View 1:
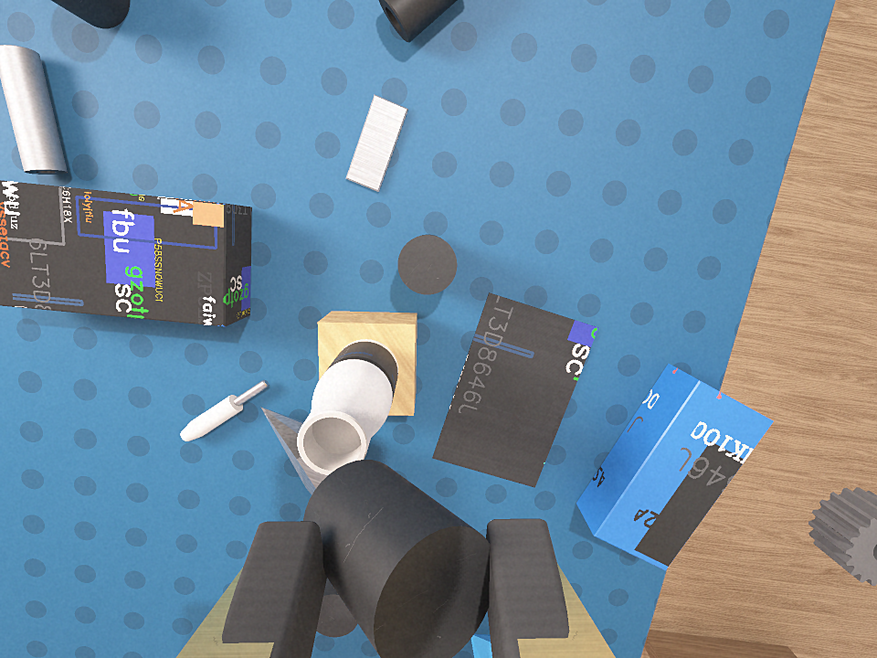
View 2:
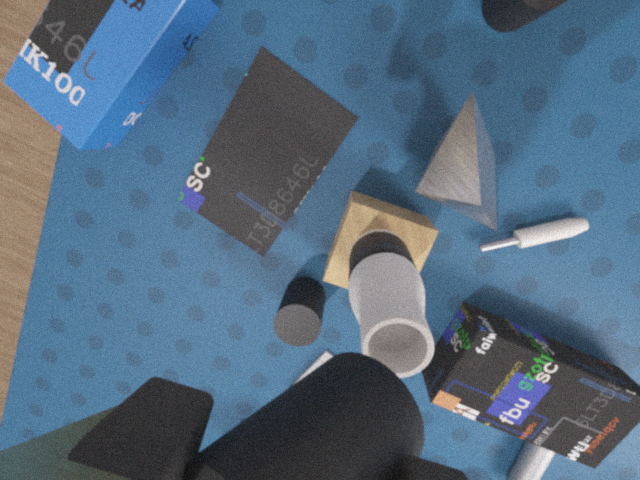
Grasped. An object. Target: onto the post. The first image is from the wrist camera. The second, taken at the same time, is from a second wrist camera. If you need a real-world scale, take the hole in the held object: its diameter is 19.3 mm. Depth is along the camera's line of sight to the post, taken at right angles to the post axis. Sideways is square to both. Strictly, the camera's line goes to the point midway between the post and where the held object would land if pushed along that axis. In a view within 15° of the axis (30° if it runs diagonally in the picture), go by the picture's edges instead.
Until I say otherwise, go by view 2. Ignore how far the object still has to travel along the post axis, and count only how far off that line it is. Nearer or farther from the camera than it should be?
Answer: nearer
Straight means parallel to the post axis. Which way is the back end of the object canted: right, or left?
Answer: It's canted left.
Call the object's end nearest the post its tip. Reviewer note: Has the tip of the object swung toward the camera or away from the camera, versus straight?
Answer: The tip has swung 12° away from the camera.
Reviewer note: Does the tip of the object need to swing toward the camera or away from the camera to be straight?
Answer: The tip needs to swing 12° toward the camera.
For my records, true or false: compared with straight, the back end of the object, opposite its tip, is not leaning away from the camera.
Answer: True
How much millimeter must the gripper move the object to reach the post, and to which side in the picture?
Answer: 8.4 mm to the right
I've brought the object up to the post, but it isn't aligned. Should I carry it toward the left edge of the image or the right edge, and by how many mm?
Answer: The right edge, 8.4 mm
